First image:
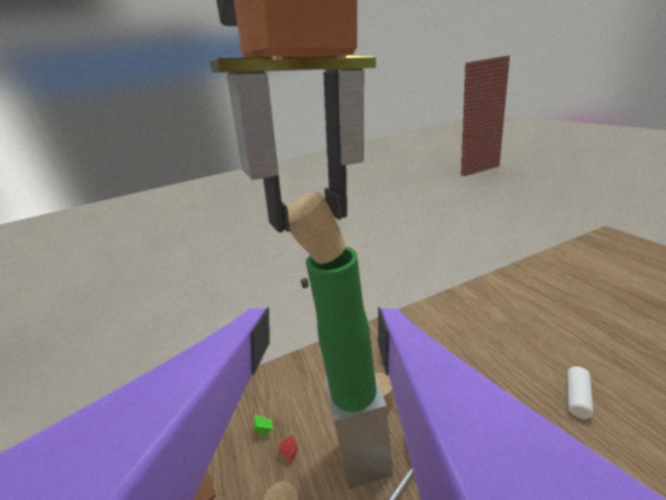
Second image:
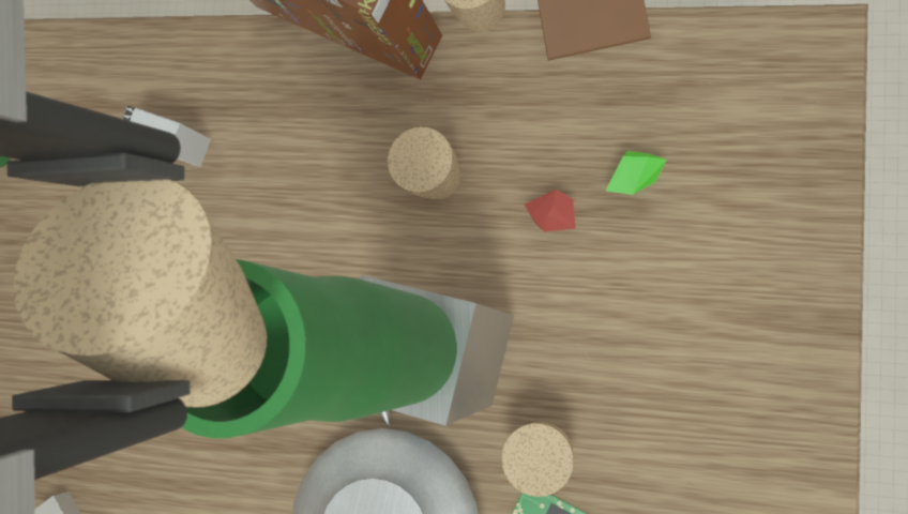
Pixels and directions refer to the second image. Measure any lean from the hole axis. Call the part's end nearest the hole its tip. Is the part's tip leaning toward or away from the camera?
It's leaning away from the camera.
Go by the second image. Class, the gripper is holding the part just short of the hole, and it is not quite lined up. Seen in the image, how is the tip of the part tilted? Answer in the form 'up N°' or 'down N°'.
down 20°
